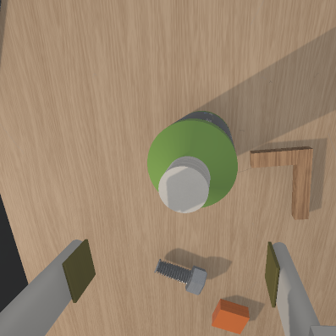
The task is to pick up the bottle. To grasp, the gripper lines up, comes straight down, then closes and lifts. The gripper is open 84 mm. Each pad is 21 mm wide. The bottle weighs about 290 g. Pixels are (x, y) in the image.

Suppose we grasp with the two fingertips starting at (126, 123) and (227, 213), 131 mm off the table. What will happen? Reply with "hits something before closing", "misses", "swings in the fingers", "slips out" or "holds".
holds
